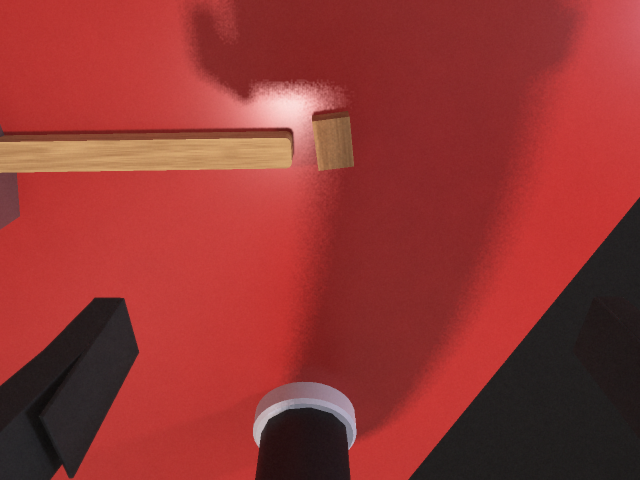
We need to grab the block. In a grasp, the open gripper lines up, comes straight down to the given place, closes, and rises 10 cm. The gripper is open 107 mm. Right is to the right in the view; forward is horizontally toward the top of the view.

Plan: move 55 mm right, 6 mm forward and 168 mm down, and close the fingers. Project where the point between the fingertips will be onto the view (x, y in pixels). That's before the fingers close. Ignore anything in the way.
[427, 128]

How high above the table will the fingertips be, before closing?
6 mm

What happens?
A finger hits the block on the way in.

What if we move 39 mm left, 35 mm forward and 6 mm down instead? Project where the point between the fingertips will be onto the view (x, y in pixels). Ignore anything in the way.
[177, 177]

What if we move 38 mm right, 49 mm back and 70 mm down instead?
[425, 306]

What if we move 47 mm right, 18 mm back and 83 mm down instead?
[447, 231]

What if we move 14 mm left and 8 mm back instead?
[298, 351]
